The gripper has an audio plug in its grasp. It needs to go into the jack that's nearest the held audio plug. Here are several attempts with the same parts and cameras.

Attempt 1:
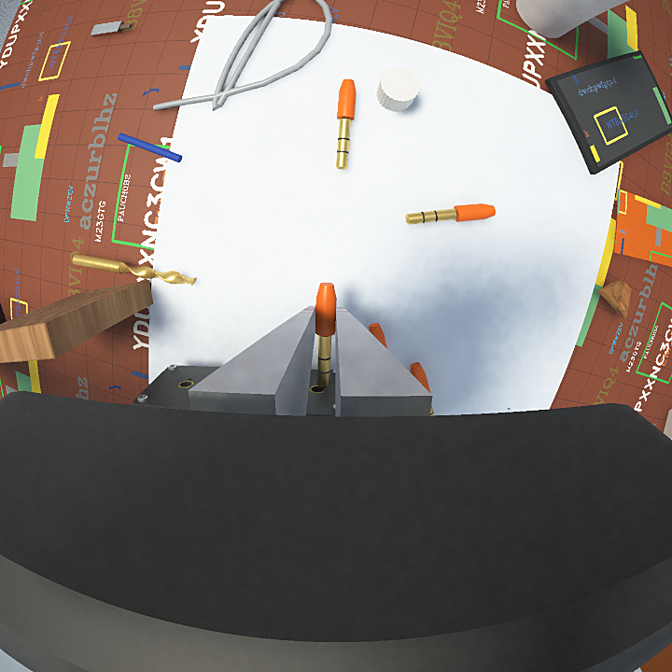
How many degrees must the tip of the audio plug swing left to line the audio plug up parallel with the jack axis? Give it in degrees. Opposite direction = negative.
-1
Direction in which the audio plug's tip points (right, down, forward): [-0.04, 0.92, 0.40]

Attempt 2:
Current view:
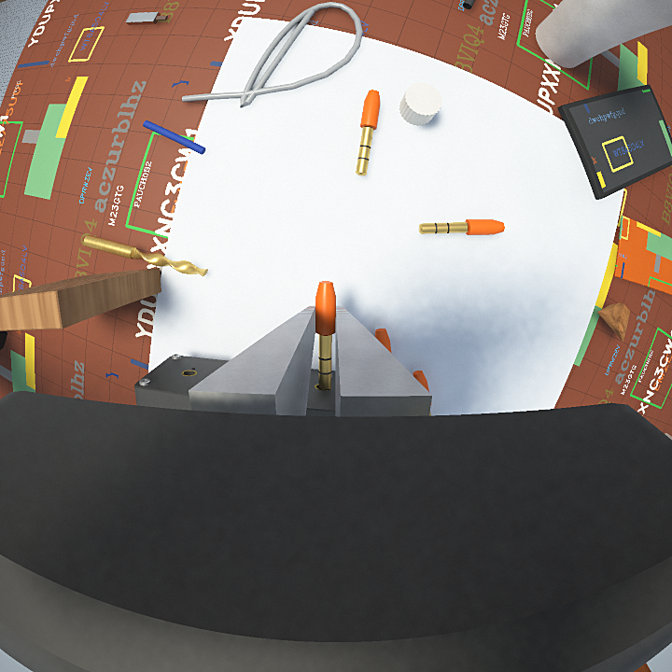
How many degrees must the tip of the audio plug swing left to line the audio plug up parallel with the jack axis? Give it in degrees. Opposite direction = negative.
4
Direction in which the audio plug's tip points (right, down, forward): [-0.02, 0.95, 0.31]
